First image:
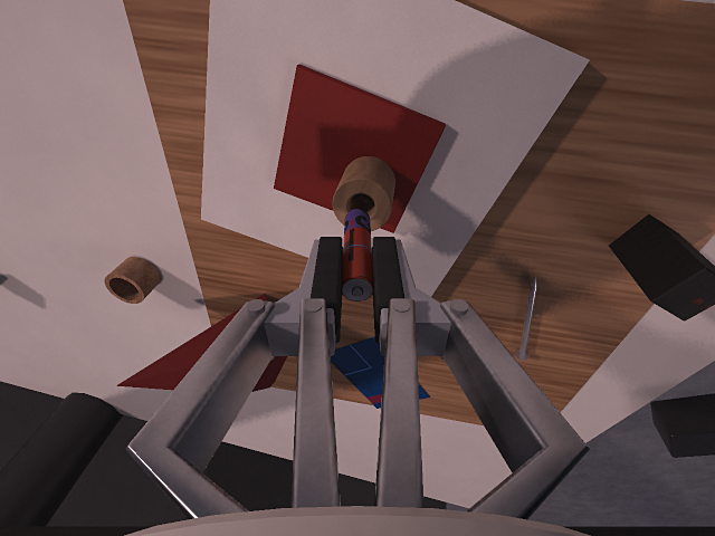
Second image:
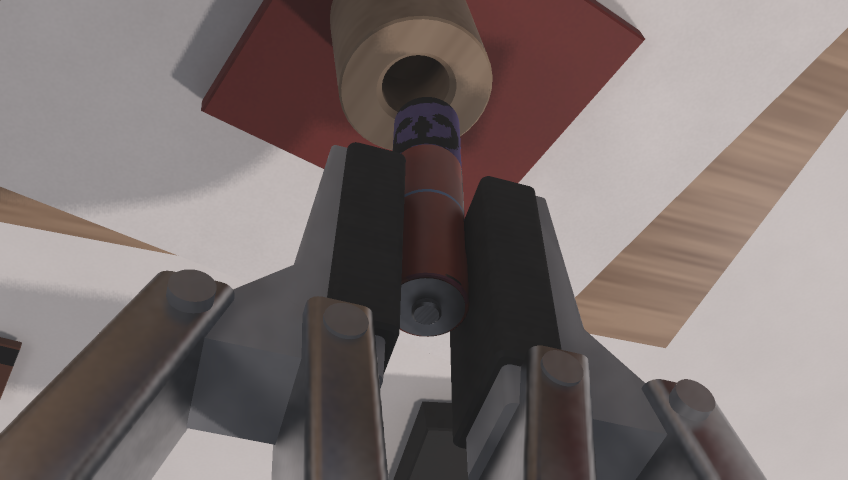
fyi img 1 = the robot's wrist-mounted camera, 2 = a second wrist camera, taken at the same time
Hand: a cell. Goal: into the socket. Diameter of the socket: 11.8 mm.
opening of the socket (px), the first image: [361, 207]
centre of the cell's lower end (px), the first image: [357, 219]
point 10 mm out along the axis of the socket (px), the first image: [358, 218]
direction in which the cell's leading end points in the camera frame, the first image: [0.00, -0.61, 0.79]
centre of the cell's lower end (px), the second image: [426, 124]
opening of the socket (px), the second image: [416, 89]
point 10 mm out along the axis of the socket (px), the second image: [424, 120]
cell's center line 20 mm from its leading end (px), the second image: [426, 195]
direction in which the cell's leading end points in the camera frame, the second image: [0.00, -0.61, 0.79]
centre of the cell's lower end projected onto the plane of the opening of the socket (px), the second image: [417, 89]
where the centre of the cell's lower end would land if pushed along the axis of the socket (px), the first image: [361, 207]
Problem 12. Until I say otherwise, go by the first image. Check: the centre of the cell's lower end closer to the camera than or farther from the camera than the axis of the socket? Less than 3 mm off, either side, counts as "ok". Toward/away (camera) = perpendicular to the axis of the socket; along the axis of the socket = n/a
ok
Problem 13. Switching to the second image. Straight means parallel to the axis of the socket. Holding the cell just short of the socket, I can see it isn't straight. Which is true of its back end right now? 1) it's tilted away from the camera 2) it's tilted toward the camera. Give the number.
2
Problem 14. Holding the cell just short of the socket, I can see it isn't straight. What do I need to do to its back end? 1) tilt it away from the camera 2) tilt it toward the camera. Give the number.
1
